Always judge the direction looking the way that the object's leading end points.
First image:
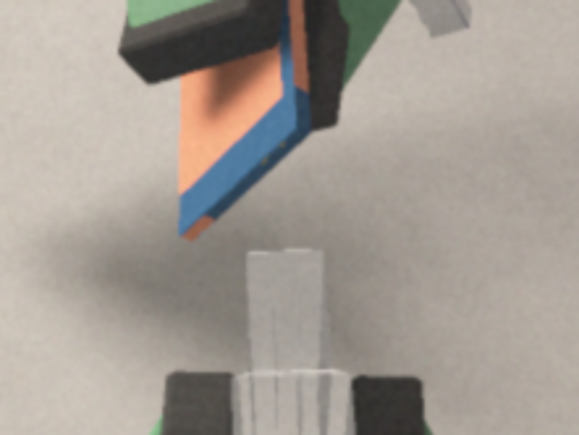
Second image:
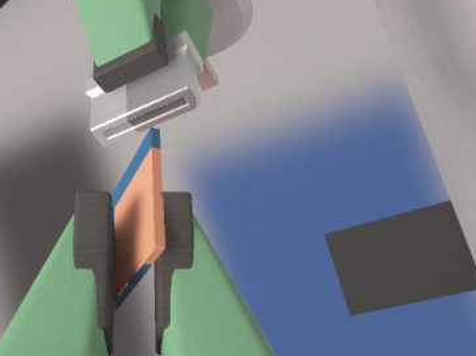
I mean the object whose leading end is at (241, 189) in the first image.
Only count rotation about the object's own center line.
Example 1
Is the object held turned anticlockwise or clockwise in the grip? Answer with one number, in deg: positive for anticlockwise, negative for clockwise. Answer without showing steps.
-22.8
